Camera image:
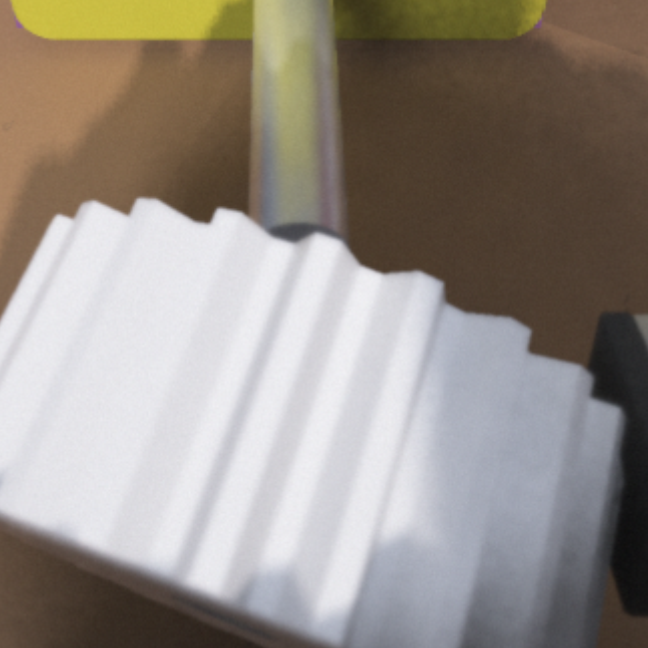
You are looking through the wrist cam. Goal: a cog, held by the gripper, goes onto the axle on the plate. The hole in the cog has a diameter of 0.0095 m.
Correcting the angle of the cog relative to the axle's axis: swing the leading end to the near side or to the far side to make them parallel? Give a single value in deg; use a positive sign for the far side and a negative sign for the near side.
14
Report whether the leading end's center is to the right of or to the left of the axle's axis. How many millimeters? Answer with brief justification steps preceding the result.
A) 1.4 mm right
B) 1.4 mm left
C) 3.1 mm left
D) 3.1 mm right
Leading end at [318, 354], axle at [298, 255]
Gap along the axis ≈ 10.3 mm
Pushed straight on, it lands at [315, 252]
Its miss has a component of 16.2 px right
Scale that way ≈ 11.24 px/mm
Offset = 16.2 / 11.24 = 1.4 mm
Final answer: A
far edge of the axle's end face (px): [300, 285]
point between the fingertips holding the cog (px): [275, 374]
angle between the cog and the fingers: 33 deg
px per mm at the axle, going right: 11.2
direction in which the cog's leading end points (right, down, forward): [0.34, -0.80, 0.50]
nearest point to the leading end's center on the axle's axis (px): [301, 357]
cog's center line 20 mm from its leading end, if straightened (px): [328, 622]
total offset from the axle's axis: 1.5 mm
